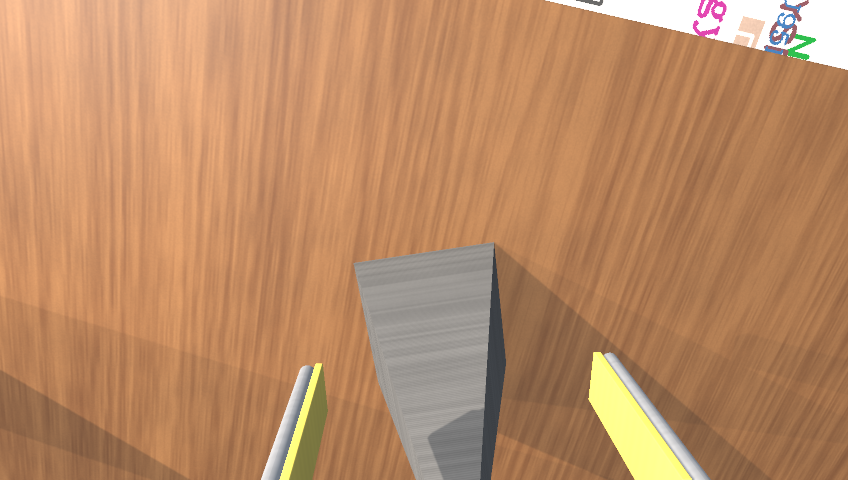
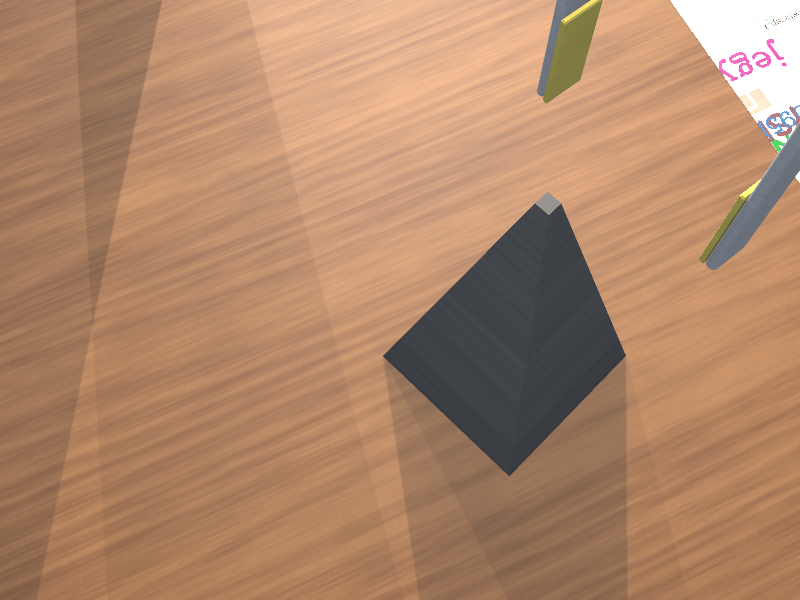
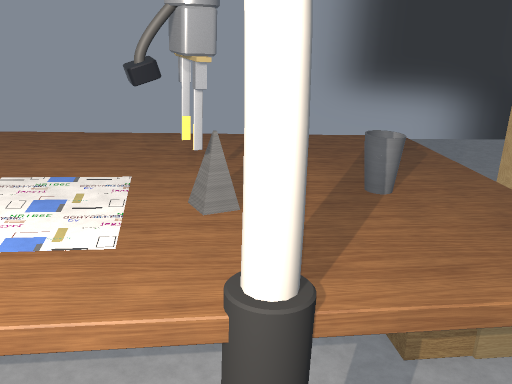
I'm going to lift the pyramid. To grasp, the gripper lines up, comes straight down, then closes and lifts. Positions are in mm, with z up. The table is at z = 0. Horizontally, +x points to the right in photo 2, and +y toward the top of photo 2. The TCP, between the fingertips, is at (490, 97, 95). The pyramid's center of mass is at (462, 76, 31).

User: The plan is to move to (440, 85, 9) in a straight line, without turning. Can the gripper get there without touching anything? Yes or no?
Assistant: No
